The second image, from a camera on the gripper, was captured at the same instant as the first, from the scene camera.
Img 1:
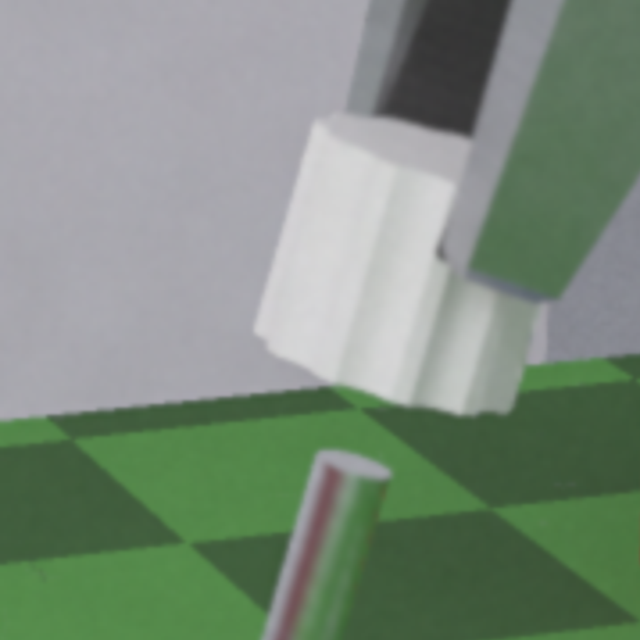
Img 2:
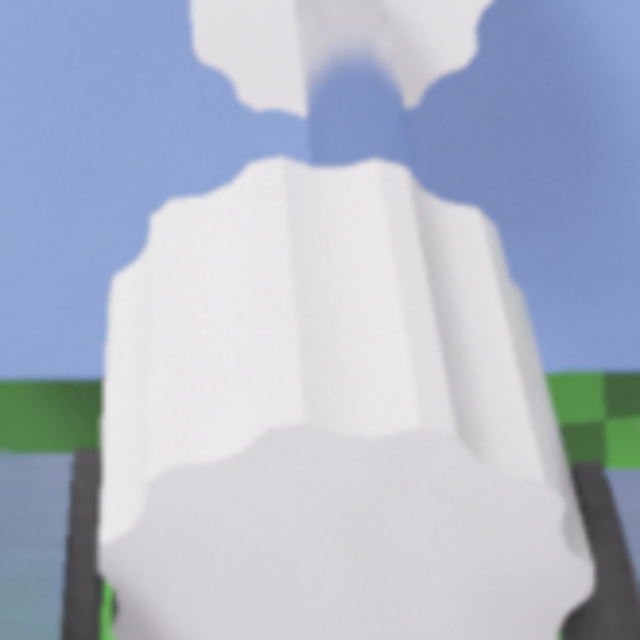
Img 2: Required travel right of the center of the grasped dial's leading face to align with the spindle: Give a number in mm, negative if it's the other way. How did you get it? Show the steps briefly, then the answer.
Leading end at (311, 316), spindle at (373, 226)
Gap along the axis ≈ 8.5 mm
Pushed straight on, it lands at (300, 205)
Its miss has a component of 68.9 px left
Scale that way ≈ 19.57 px/mm
Offset = 68.9 / 19.57 = 3.5 mm
=> 3.5
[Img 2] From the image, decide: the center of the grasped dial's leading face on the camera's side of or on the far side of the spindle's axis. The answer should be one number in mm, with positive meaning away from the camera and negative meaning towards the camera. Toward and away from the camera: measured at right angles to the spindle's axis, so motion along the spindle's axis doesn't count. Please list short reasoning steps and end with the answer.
Img 2: leading end at (311, 316), spindle at (373, 226)
Img 1: leading end at (383, 367), spindle at (354, 464)
Let g be the gap along the axis, d the offset away from img 2's camera, and s the offset to the right in img 2
s ≈ -3.5 mm
In img 2 it looks 3.8 mm out along the axis: 0.64 g + 0.77 d + 0.02 s = 3.8
In img 1 it looks 7.3 mm out along the axis: 0.97 g + 0.12 d + 0.21 s = 7.3
Solving: g = 8.5 mm, d = -2.1 mm
=> -2.1
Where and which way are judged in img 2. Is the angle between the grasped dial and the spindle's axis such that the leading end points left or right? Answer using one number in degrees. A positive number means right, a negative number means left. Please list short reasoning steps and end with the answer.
Leading end at (311, 316)
10 mm back along its center line: (327, 475)
If it were straight, that would be at (327, 475)
The difference has a component of 0.0 px left
At about 23.81 px/mm, that's 0.0 / 23.81 = 0.0 mm
Its tail end leans asin(0.0 / 10) = 0° that way
=> 0
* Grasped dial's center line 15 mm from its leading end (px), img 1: (441, 170)
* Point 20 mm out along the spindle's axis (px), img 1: (430, 206)
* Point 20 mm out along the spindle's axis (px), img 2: (419, 527)
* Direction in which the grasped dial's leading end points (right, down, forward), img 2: [0.09, -0.59, 0.80]
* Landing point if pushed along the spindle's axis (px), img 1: (350, 477)
